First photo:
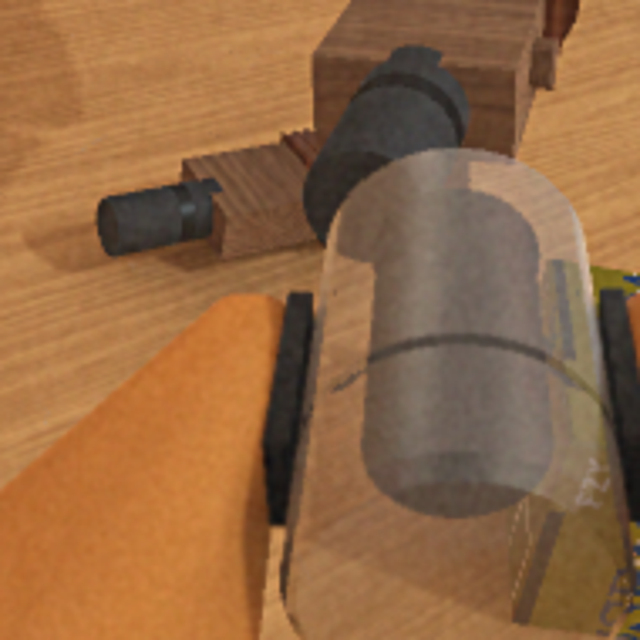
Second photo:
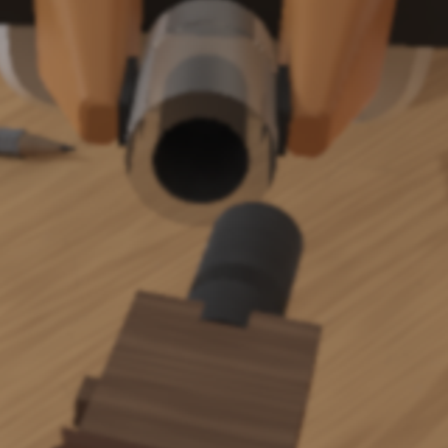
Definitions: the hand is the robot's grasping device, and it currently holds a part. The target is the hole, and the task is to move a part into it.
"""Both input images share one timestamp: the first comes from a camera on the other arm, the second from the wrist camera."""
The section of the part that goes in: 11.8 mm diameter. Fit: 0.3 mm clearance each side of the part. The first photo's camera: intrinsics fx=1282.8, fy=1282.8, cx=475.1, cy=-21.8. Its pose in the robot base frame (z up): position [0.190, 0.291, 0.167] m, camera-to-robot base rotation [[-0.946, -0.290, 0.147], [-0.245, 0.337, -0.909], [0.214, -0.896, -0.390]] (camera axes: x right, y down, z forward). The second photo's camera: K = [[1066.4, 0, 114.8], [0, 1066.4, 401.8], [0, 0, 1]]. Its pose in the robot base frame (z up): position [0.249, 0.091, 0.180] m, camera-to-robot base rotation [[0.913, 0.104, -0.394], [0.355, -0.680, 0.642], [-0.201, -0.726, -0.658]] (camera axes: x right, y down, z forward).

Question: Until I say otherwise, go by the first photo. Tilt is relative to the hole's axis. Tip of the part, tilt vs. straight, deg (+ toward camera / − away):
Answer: 4°
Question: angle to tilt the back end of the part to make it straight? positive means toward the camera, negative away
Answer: +4°
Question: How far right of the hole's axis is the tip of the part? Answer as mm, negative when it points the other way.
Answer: -8
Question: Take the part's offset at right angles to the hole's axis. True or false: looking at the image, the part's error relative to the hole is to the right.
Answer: False
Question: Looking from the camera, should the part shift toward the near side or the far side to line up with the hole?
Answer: Near side
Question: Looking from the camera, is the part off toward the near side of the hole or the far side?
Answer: Far side
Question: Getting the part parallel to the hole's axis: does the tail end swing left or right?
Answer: Left
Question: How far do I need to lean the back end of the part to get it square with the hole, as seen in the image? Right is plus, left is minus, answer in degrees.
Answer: -11°
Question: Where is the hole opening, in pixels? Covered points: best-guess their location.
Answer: (456, 258)
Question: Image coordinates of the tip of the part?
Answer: (364, 207)
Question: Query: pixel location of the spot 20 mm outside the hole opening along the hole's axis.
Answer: (455, 124)
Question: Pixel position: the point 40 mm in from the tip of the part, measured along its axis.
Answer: (450, 34)
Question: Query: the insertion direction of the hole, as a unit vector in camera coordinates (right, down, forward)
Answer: [0.02, 0.42, -0.91]
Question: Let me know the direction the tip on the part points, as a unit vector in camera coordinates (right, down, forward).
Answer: [-0.17, 0.34, -0.93]
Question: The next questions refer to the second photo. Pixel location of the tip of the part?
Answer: (258, 238)
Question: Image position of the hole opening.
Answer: (200, 161)
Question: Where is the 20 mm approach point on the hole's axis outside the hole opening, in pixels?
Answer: (194, 246)
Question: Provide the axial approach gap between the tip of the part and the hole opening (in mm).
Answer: 12 mm
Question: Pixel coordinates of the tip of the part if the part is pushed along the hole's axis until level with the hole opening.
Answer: (257, 188)
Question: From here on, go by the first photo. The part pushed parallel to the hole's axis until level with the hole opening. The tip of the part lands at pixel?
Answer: (355, 295)
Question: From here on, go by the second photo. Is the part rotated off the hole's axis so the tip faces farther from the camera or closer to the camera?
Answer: Closer
